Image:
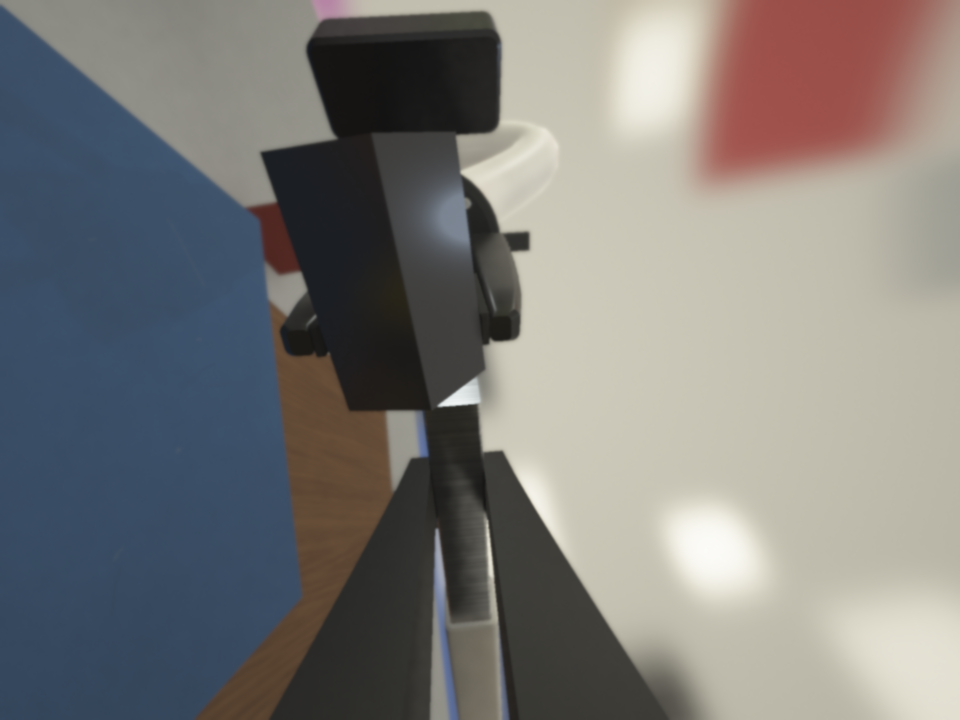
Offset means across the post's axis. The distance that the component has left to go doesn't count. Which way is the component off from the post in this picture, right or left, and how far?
Left, 8 mm
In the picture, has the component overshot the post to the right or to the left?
It has overshot to the left.
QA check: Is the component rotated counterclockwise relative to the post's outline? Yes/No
No
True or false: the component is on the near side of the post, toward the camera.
True
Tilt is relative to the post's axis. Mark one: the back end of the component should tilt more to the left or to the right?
right
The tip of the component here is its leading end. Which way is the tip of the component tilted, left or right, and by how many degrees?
Right, 4.5 degrees
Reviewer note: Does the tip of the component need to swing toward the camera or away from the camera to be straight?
The tip needs to swing 1.6° toward the camera.
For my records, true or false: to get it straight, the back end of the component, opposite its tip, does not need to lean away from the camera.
False
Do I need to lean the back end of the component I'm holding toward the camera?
No.
